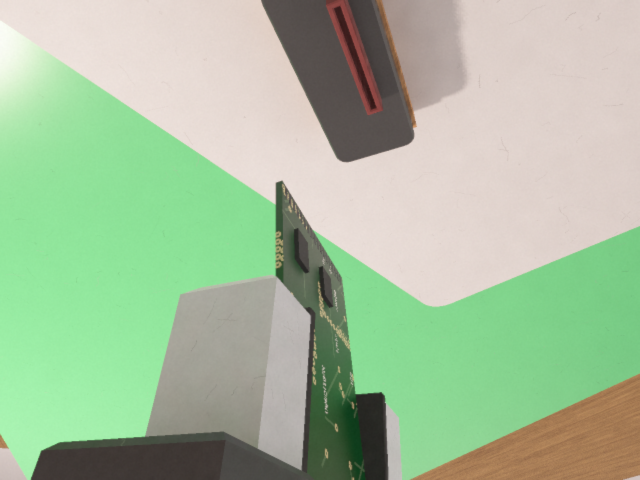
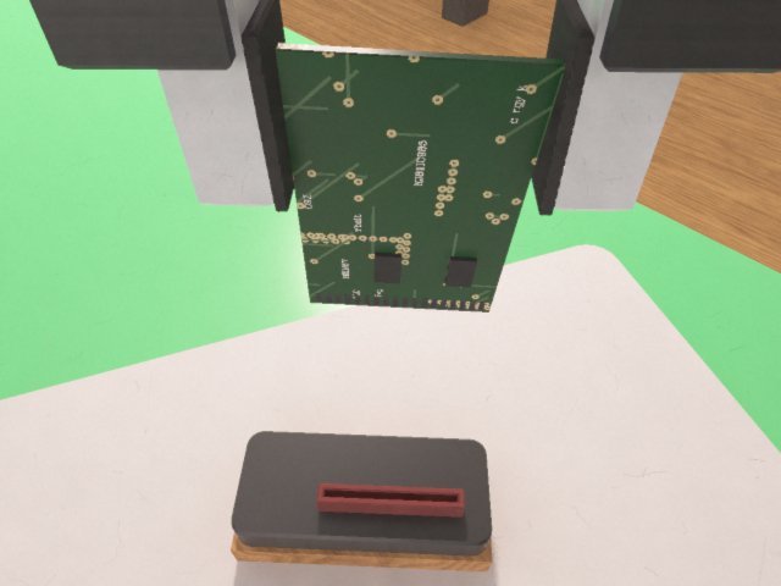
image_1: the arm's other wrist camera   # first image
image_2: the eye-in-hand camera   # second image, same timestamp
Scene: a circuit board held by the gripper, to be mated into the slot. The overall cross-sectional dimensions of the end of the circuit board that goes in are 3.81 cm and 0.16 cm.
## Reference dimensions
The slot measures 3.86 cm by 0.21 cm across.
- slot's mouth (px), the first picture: [357, 63]
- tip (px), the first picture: [312, 235]
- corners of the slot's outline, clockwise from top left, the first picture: [333, 9], [340, 6], [376, 108], [371, 110]
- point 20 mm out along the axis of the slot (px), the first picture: [360, 99]
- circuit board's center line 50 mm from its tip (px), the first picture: [327, 448]
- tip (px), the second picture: [399, 305]
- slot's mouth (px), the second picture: [390, 495]
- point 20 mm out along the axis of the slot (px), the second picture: [391, 466]
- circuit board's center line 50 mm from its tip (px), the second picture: [416, 105]
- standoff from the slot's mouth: 68 mm
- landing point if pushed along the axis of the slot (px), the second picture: [395, 446]
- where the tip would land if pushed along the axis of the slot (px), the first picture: [314, 76]

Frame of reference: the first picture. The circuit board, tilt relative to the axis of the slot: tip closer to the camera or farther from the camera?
farther

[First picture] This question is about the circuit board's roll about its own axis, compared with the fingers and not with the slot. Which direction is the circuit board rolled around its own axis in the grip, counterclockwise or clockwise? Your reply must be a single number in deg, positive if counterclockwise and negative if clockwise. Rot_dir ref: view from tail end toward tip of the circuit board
0

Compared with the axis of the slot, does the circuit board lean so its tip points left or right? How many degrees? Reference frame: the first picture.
left, 4°

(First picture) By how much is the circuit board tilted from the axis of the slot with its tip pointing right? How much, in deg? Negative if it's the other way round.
-4

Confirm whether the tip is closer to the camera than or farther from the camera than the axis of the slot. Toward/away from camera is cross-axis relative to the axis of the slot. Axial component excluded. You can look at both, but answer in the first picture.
farther

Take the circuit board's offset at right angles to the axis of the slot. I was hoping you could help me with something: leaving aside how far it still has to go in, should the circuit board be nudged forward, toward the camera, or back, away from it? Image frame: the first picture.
forward

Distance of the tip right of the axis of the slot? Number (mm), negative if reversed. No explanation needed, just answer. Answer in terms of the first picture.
-14
